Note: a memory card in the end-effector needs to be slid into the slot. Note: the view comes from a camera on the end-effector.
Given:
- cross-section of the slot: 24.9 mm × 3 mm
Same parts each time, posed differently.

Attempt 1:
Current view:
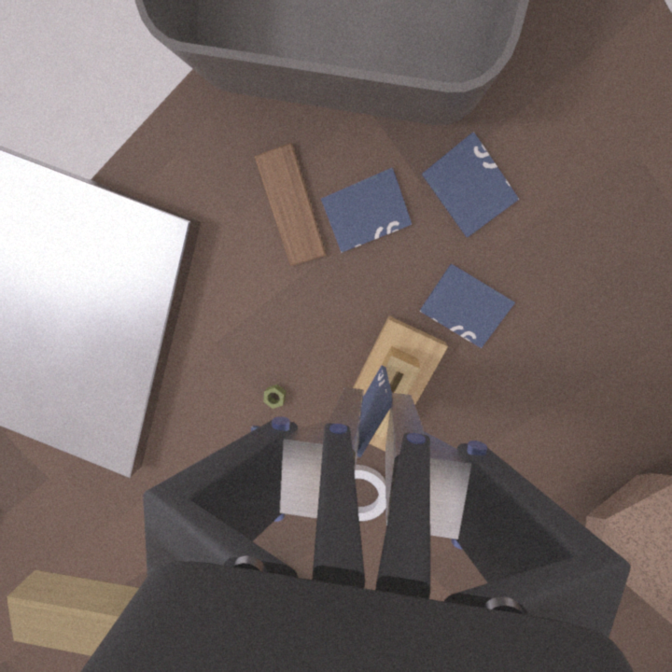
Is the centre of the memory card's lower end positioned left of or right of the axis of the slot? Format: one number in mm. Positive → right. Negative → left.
-7.3
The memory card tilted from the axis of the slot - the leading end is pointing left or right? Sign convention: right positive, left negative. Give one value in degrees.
-5
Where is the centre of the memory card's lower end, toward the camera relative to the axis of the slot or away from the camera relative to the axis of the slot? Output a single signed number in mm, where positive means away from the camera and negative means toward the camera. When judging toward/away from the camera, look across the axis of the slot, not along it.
-3.3
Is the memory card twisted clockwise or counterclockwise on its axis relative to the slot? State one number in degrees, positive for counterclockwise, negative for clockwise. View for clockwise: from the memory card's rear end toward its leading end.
-3

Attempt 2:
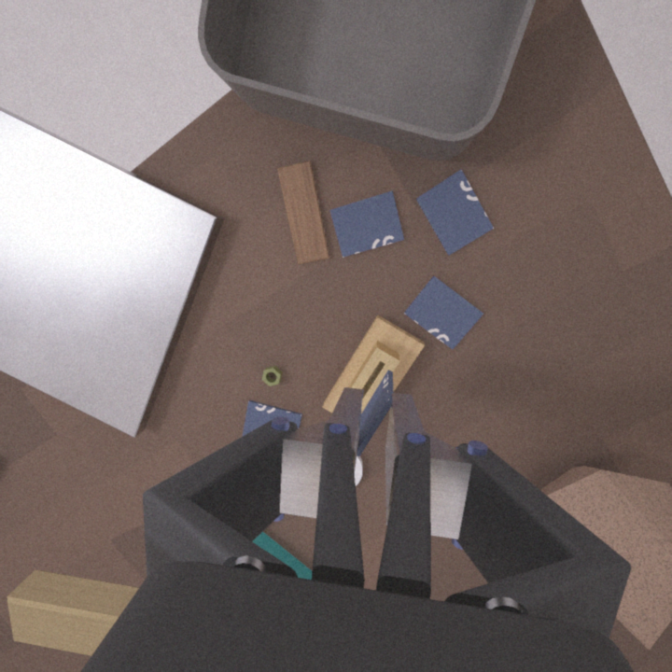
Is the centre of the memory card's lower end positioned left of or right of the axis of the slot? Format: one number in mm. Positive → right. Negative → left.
3.2
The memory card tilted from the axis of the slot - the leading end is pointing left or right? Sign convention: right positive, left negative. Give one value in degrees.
0
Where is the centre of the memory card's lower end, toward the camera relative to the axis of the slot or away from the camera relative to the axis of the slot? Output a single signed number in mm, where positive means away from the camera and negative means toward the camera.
-6.4
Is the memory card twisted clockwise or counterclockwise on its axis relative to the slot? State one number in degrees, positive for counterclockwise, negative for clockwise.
2

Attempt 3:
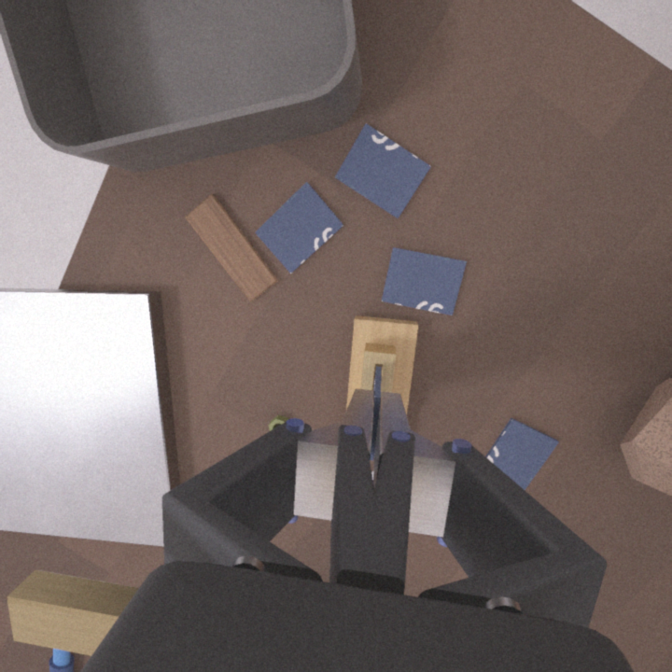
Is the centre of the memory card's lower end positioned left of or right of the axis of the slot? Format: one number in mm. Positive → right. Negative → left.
0.0
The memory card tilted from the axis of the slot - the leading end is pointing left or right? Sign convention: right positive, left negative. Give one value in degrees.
0
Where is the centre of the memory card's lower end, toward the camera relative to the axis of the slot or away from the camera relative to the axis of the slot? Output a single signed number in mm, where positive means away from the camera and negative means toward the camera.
0.0
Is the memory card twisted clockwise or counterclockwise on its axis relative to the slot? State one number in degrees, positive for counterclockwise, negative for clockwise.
0

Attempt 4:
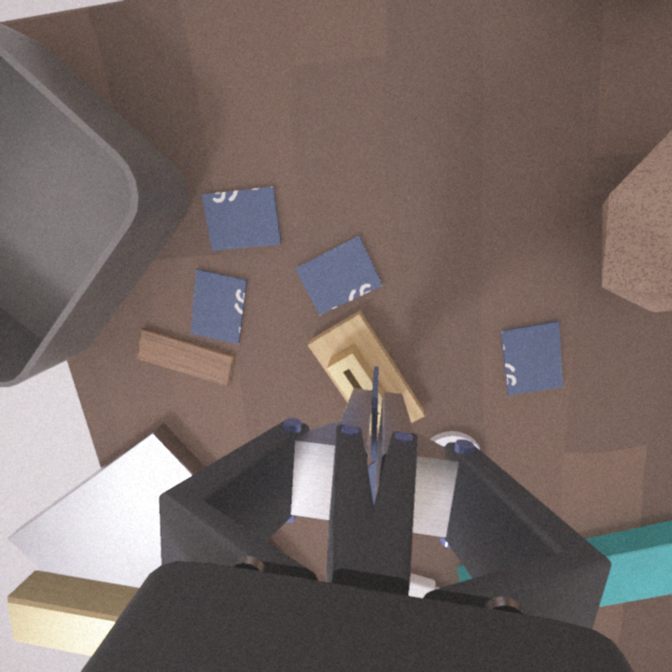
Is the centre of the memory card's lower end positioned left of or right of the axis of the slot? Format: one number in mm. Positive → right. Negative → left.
6.1
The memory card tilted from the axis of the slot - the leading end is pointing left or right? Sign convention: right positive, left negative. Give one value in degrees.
1
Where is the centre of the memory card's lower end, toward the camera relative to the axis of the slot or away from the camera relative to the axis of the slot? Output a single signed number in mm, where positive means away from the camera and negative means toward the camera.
-2.5
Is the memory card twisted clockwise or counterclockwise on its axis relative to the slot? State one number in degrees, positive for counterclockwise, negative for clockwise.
-32

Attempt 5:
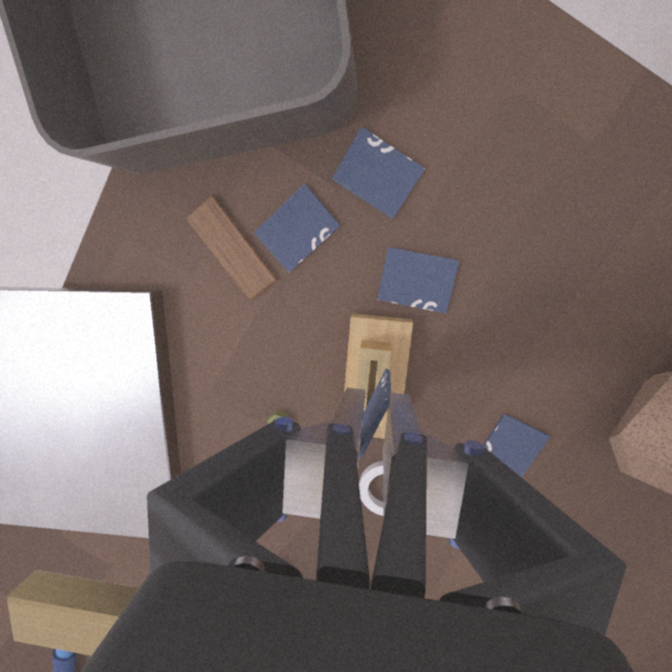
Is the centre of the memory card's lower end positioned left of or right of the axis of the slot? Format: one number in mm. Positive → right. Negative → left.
1.9
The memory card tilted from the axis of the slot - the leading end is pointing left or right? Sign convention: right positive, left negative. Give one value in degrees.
0
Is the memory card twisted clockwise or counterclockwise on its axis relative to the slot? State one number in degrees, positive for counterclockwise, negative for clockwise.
-19

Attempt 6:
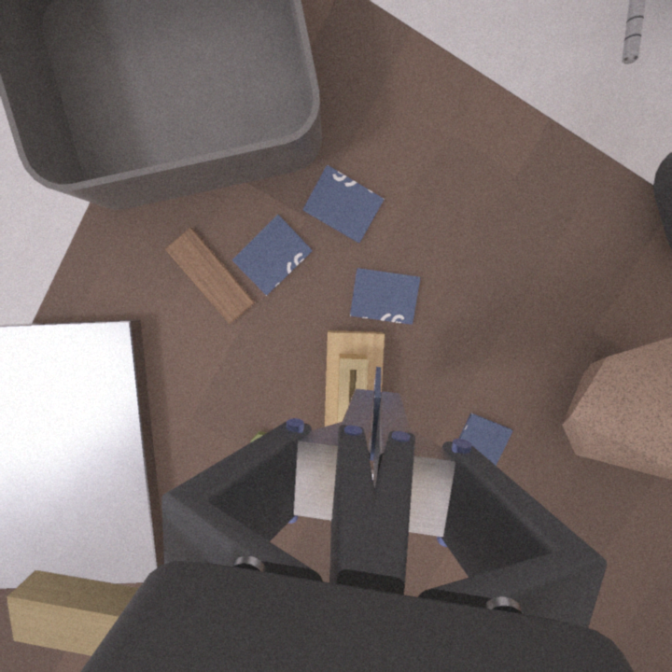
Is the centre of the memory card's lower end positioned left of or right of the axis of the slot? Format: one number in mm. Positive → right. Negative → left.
10.2
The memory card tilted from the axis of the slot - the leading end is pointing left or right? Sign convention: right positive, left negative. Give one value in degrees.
9
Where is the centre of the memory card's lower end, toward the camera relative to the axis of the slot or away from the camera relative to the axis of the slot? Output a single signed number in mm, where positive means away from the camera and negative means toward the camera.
-3.5
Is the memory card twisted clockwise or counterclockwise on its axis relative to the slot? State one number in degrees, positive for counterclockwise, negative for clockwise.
-3

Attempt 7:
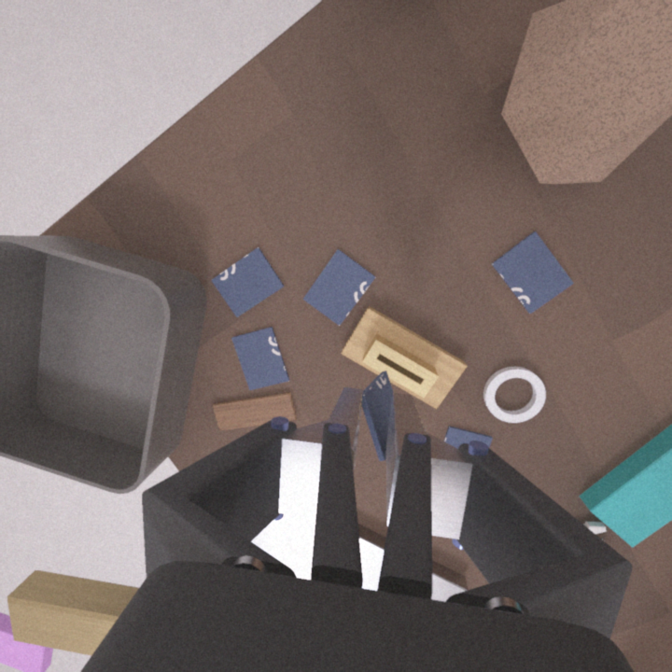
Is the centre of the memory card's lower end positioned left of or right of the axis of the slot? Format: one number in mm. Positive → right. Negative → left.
-4.4
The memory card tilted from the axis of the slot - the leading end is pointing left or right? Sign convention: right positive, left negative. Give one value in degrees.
14
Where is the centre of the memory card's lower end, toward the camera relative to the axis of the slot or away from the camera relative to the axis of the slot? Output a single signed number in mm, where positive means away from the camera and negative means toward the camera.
2.5
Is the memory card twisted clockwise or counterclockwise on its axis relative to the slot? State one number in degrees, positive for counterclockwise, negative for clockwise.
-41

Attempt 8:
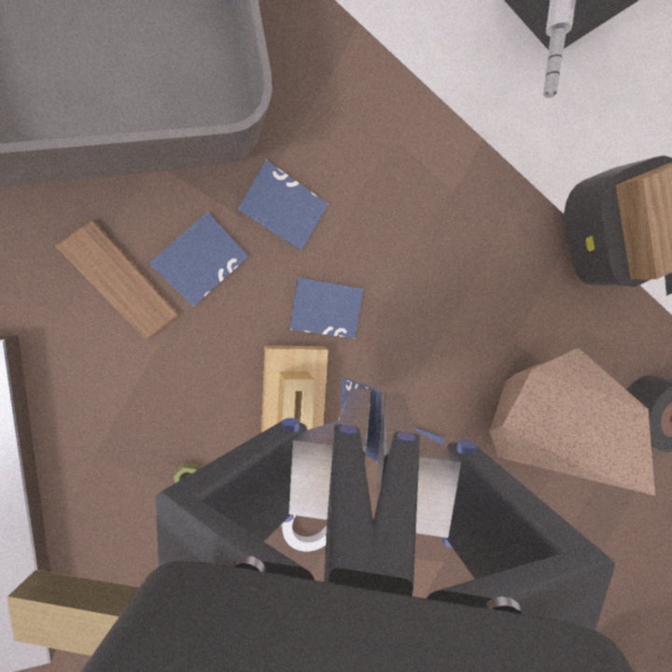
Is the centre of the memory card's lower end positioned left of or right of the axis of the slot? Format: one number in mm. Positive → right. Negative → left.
17.7
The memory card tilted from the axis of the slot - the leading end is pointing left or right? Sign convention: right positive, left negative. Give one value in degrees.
-5
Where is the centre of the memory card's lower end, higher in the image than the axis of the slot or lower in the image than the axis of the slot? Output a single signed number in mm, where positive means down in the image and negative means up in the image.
-6.6
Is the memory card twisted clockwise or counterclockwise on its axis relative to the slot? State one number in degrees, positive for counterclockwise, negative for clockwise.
0
